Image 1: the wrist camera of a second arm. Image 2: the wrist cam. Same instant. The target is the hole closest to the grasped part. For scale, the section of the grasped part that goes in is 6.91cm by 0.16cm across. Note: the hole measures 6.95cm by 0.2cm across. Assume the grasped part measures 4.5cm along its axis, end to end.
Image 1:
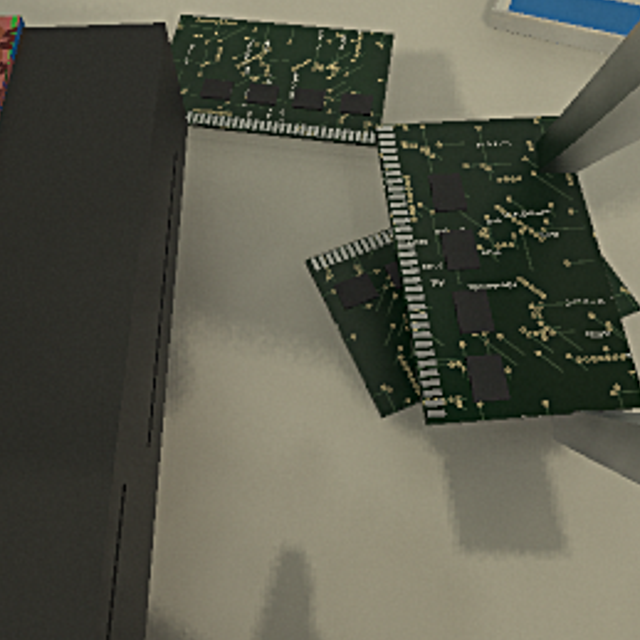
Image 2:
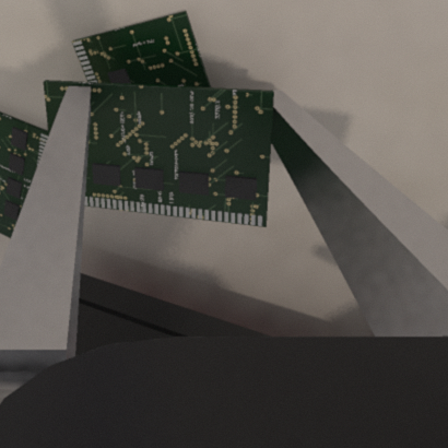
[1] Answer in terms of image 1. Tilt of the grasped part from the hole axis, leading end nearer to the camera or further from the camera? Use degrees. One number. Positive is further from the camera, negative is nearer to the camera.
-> -6.8

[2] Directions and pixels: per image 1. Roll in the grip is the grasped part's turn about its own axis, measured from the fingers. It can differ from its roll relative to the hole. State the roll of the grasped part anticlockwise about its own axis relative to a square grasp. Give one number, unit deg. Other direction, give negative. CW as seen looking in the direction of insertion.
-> -15.9

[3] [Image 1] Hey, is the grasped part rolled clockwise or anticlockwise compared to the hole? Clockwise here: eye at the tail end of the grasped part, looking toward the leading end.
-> anticlockwise

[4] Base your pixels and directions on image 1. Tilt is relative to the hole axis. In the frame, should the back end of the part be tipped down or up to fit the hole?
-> down

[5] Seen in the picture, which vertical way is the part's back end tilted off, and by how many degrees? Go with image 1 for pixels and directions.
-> Up, 2.6°

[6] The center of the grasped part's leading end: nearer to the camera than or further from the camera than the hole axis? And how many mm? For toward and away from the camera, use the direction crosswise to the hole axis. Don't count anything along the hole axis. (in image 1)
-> further, 4.8 mm

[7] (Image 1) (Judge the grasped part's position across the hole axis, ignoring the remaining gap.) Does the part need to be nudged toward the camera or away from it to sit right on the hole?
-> Toward it
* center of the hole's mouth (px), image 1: (163, 281)
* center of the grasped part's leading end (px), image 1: (397, 262)
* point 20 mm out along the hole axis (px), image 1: (258, 280)
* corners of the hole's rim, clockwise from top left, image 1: (175, 152), (176, 157), (150, 443), (148, 440)
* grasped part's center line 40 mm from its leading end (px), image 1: (578, 250)
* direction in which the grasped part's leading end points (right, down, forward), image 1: [-1.00, 0.06, -0.06]
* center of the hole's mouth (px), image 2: (160, 329)
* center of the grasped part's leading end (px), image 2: (155, 213)
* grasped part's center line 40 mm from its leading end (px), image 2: (152, 99)
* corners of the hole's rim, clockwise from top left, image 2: (76, 297), (257, 360), (256, 366), (74, 301)
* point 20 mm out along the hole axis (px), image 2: (163, 289)
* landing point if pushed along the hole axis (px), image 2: (149, 318)
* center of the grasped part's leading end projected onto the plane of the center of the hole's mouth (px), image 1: (168, 266)
